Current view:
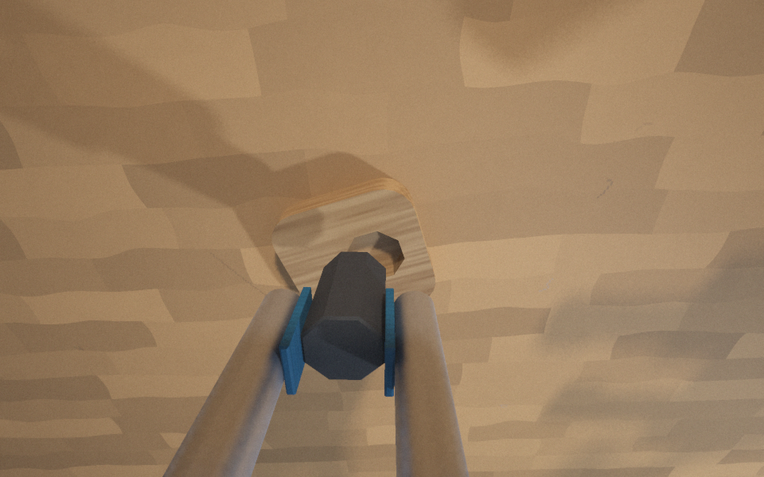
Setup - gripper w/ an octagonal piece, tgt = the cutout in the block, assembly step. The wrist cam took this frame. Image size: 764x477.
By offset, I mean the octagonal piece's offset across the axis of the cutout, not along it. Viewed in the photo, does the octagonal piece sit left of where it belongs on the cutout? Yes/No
Yes
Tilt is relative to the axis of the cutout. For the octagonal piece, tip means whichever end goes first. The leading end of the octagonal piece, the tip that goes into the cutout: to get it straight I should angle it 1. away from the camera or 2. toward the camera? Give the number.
2
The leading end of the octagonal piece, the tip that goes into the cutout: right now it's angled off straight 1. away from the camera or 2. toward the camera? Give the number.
1
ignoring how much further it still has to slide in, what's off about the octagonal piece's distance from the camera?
it's too close
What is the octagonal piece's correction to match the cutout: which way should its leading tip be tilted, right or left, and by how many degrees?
Left, 2 degrees
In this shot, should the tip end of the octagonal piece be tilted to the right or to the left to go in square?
It should be tilted to the left.
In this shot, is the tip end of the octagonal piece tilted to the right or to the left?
It's tilted to the right.
